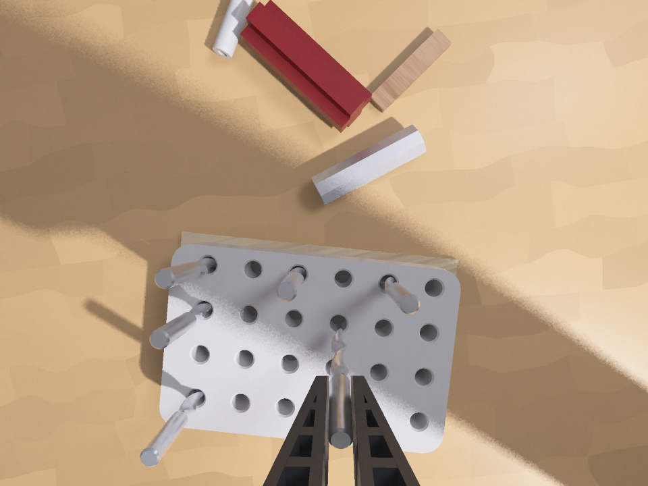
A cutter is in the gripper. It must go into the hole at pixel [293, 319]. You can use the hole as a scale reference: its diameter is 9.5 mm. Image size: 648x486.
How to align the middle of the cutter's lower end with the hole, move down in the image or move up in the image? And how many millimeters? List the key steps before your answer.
Leading end at [339, 335], hole at [293, 319]
Gap along the axis ≈ 11.4 mm
Pushed straight in, it lands at [338, 329]
Its miss has a component of 9.9 px down in the image
Scale that way ≈ 1.81 px/mm
Offset = 9.9 / 1.81 = 5.5 mm
Final answer: Up, 5.5 mm

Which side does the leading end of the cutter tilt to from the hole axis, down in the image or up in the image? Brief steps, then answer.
Leading end at [339, 335]
50 mm back along its center line: [340, 396]
If it were straight, that would be at [342, 372]
The difference has a component of 24.8 px down in the image
At about 2.53 px/mm, that's 24.8 / 2.53 = 9.8 mm
Its rear end leans asin(9.8 / 50) = 11° that way, so its leading end points up in the image
Final answer: Up

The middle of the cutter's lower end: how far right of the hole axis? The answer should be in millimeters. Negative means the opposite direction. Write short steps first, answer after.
Leading end at [339, 335], hole at [293, 319]
Gap along the axis ≈ 11.4 mm
Pushed straight in, it lands at [338, 329]
Its miss has a component of 45.4 px right
Scale that way ≈ 1.82 px/mm
Offset = 45.4 / 1.82 = 24.9 mm
Final answer: +24.9
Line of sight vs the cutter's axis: 28 degrees
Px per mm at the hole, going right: 1.8
